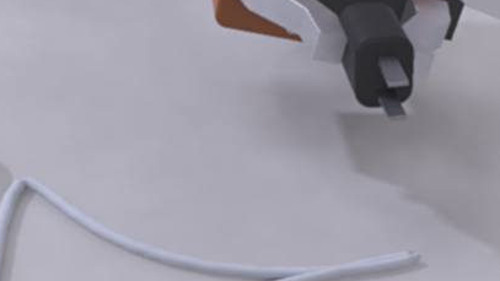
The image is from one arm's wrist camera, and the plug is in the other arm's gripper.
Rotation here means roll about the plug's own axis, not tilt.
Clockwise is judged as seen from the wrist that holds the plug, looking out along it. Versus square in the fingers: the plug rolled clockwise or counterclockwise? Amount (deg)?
Clockwise, 16°
